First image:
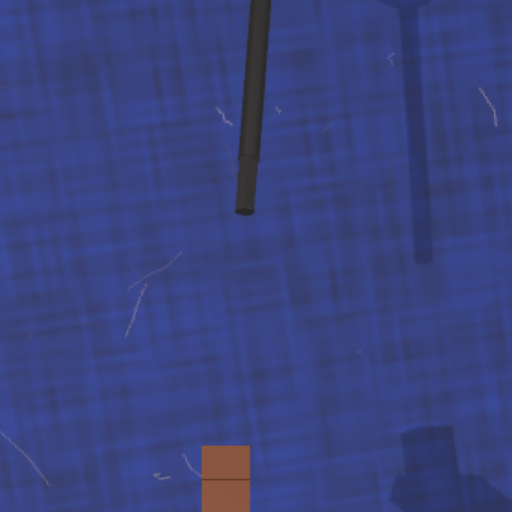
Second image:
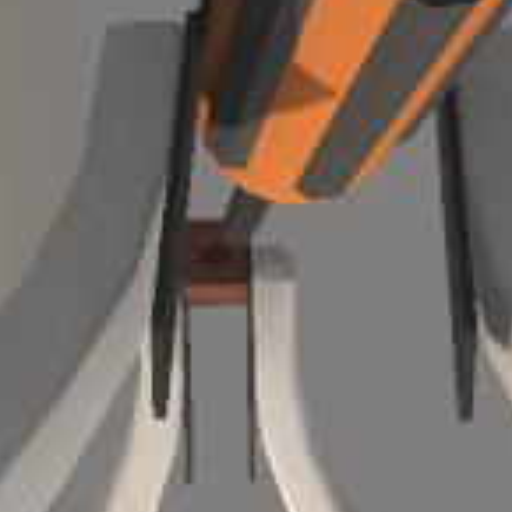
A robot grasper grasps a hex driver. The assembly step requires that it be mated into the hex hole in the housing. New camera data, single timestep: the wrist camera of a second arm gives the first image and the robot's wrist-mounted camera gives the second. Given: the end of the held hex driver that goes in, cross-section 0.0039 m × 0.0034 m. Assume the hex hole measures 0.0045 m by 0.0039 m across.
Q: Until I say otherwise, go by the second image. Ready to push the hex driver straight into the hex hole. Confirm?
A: No. Swing the hex driver's back end 4.4 degrees left, pivoting on its tip. Shift the hex driver 3.5 mm left and 3.3 mm up in the image. Then slide it straight in.
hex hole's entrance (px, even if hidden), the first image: [225, 449]
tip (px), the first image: [244, 211]
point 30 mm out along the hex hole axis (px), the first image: [225, 284]
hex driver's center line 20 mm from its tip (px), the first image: [252, 109]
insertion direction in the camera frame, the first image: [0.00, 0.98, -0.18]
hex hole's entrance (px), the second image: [214, 252]
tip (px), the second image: [237, 230]
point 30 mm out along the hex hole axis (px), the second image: [208, 217]
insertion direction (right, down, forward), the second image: [-0.05, 0.32, 0.94]
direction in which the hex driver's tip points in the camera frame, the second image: [-0.12, 0.32, 0.94]
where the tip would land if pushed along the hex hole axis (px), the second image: [240, 277]
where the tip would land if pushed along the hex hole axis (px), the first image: [245, 446]

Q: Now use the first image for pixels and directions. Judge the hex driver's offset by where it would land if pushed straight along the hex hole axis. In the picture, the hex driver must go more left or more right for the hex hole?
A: More left

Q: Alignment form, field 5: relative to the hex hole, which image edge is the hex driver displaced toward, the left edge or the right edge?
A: Right edge
